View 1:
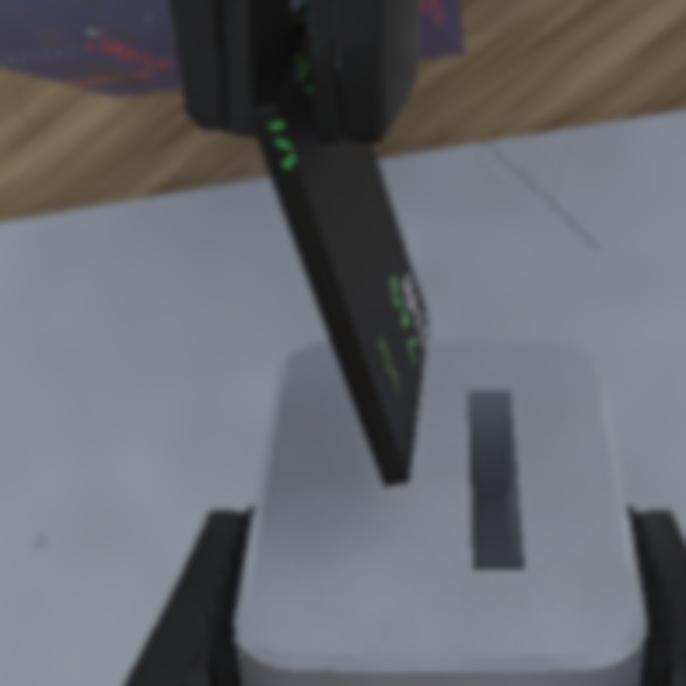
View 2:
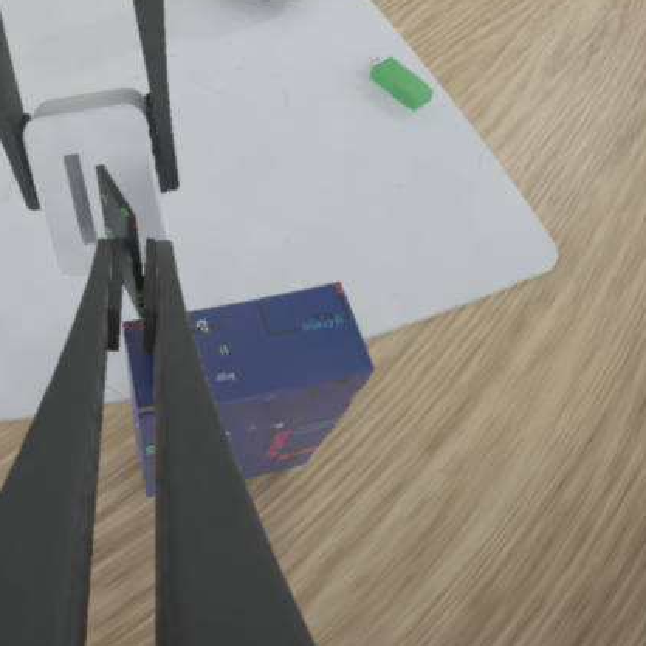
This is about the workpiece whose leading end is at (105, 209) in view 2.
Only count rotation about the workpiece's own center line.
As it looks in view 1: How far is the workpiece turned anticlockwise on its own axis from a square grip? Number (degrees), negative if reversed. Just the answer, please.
9

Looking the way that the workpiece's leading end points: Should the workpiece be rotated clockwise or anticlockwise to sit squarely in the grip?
clockwise

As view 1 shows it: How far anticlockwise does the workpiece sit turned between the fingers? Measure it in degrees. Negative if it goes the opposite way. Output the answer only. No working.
9

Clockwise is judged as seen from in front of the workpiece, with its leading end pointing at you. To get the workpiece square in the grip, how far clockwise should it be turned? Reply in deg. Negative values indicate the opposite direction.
-9
